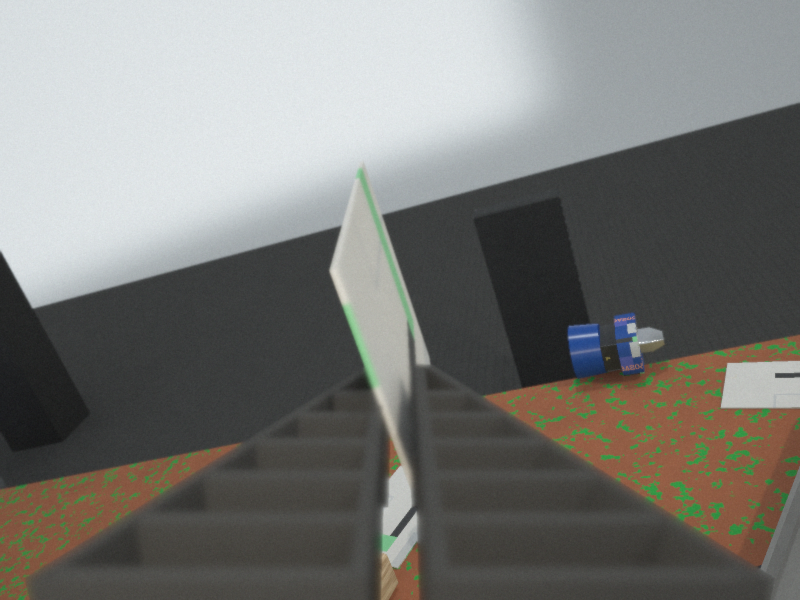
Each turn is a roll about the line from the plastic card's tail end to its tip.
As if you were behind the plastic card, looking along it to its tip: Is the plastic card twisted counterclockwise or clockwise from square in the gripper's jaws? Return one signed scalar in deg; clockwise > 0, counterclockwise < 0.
-17.7
